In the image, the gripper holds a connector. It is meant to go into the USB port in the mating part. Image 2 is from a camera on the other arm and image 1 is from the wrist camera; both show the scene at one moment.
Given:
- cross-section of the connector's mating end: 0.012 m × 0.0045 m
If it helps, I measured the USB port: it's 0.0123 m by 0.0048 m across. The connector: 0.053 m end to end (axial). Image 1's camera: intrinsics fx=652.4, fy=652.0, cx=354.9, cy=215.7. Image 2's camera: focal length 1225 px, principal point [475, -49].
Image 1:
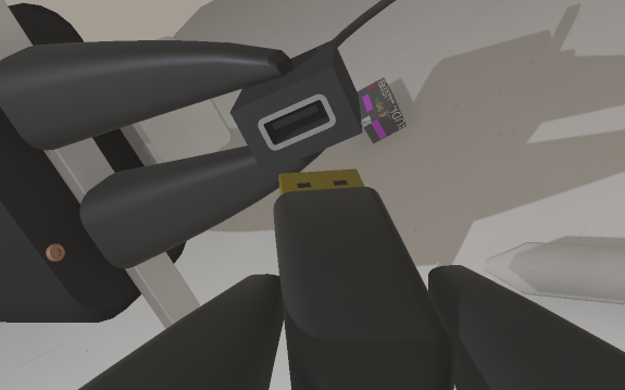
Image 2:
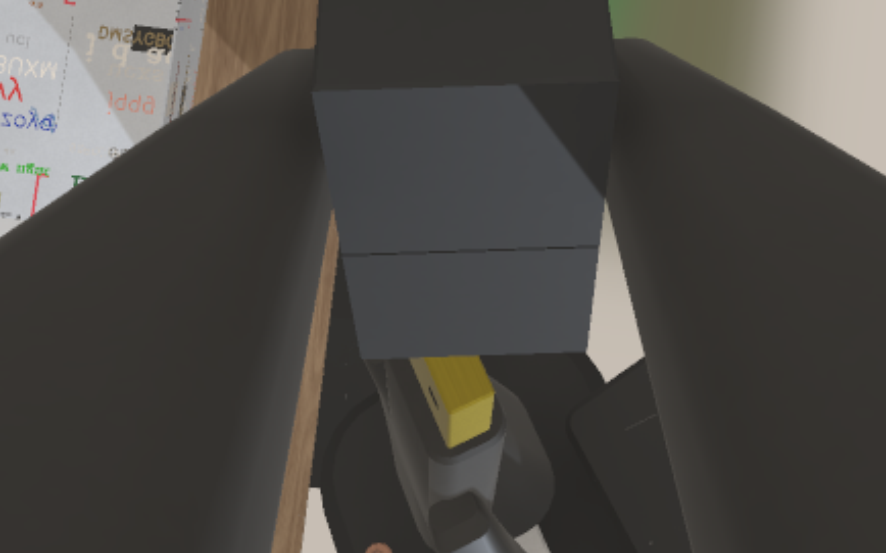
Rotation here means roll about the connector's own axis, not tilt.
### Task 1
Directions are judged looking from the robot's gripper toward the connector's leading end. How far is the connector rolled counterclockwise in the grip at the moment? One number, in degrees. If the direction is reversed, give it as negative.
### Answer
-2
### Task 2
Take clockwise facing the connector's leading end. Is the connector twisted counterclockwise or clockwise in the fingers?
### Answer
counterclockwise
